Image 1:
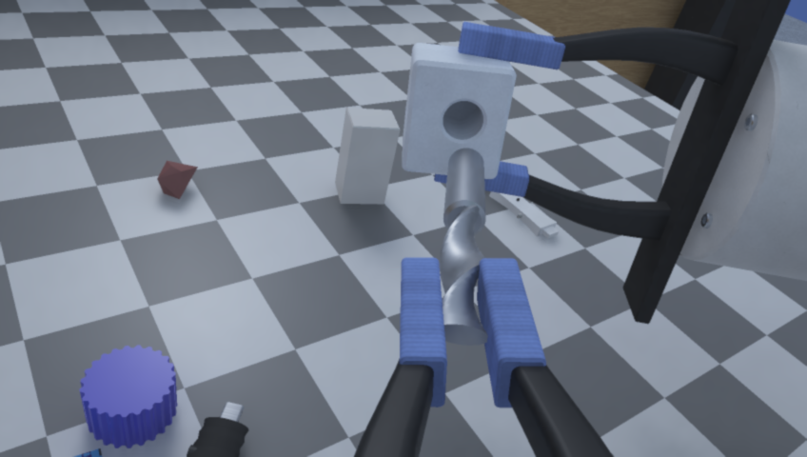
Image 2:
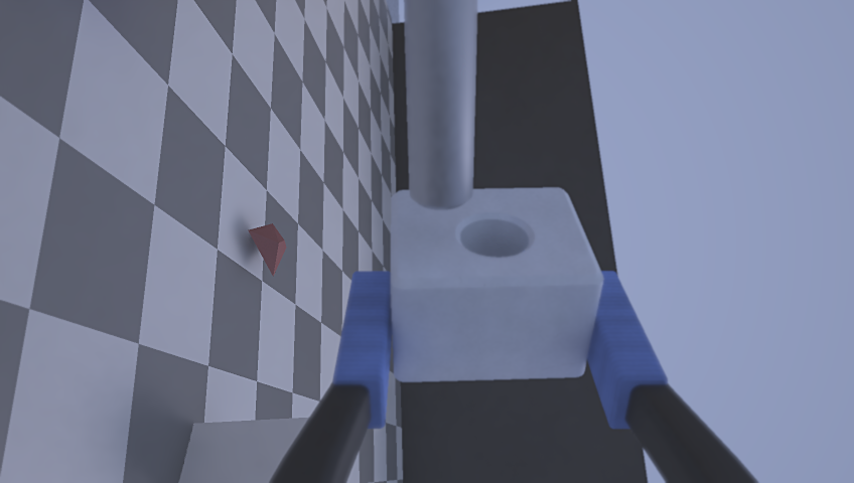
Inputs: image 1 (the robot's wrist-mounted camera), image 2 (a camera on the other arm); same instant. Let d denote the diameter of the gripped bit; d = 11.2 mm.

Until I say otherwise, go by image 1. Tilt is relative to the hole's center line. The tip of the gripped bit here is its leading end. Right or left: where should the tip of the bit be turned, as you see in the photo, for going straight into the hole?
left
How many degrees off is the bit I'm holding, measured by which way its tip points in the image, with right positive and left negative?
5°
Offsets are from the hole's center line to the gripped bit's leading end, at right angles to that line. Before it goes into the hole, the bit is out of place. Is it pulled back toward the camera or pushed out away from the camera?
Pushed out
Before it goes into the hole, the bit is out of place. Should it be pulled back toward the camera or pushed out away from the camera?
Pulled back
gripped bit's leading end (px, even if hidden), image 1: (466, 163)
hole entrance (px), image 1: (463, 121)
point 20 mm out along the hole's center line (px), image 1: (468, 144)
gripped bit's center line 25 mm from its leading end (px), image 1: (465, 198)
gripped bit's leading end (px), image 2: (441, 198)
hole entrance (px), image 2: (494, 233)
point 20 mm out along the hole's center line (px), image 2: (502, 137)
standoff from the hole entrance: 9.0 mm
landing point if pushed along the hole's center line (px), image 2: (440, 240)
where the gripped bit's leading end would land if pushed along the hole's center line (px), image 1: (463, 152)
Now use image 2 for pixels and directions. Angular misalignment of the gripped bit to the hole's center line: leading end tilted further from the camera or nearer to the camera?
nearer
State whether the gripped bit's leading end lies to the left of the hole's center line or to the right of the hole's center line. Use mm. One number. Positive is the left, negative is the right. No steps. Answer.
10.1
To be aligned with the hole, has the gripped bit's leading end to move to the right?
yes
